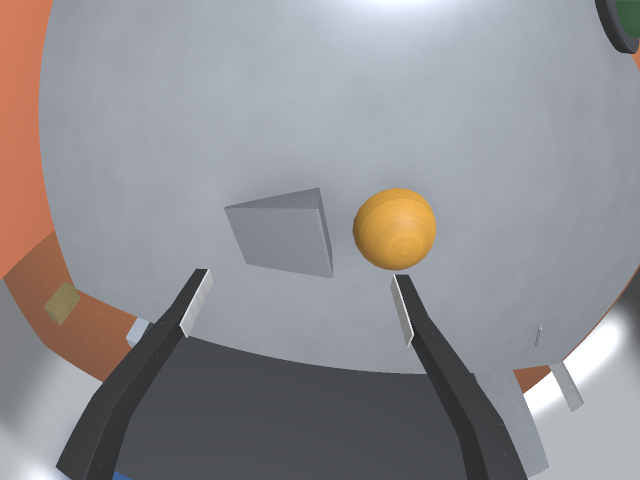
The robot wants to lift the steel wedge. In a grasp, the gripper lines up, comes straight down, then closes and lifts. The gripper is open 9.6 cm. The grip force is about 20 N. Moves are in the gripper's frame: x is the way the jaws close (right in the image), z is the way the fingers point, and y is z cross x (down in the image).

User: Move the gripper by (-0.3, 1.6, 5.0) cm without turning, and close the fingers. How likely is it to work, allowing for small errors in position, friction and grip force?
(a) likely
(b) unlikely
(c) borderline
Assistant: b

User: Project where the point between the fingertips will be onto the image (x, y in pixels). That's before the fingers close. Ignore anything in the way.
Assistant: (300, 250)

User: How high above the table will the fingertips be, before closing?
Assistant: 3.2 cm

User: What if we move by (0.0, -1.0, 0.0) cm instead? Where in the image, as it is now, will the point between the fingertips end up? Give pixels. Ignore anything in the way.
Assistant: (298, 264)

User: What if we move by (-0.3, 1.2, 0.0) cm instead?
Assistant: (293, 296)
